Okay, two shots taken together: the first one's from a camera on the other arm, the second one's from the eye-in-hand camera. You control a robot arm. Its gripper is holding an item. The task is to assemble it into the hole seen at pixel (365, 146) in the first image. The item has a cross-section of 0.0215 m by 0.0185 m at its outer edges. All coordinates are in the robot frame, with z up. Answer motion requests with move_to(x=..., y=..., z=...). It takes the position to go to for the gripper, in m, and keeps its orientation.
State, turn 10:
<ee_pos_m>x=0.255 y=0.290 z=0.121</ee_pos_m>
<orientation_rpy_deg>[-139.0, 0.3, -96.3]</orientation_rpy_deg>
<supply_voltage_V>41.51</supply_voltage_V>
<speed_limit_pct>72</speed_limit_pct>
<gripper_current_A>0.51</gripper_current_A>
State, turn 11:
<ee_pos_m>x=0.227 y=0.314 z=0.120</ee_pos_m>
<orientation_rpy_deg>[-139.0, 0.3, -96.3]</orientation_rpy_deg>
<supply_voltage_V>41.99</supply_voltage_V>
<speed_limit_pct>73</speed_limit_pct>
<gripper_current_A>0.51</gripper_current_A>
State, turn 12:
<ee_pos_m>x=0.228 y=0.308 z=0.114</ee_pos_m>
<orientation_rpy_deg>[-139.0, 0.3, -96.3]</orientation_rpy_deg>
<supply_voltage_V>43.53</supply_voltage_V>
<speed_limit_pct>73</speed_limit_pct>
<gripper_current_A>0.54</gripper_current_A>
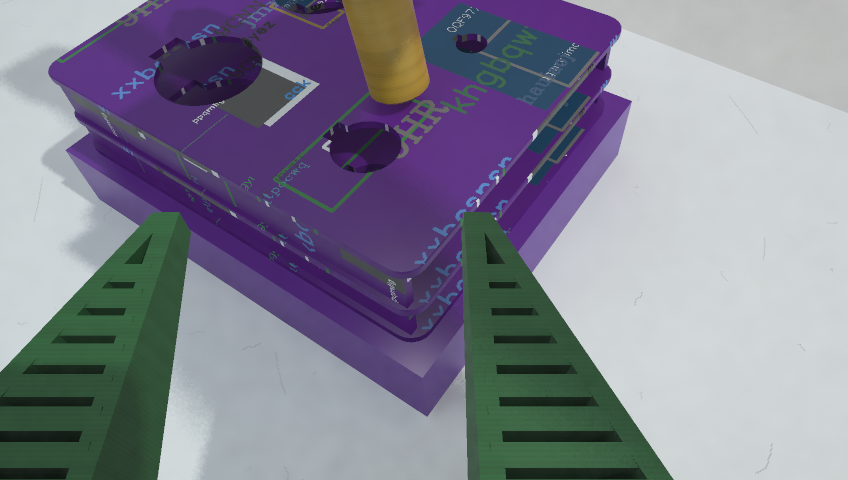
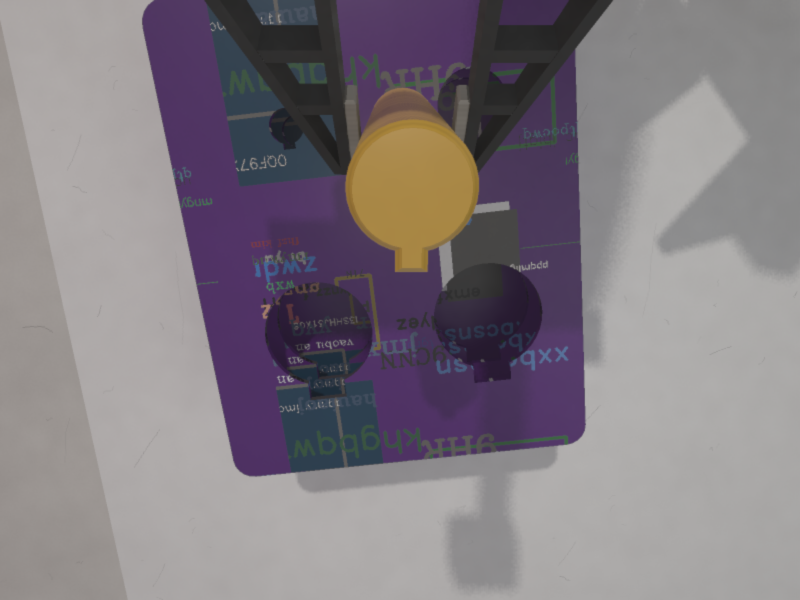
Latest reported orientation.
[-139.0, 0.3, -96.3]

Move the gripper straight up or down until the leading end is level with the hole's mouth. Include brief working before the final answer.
Now at x=0.228 y=0.308 z=0.114
Move by x=0.000 y=0.000 z=-0.005
x: 0.228 + 0.000 = 0.228
y: 0.308 + 0.000 = 0.308
z: 0.114 - 0.005 = 0.109
So: move_to(x=0.228, y=0.308, z=0.109)
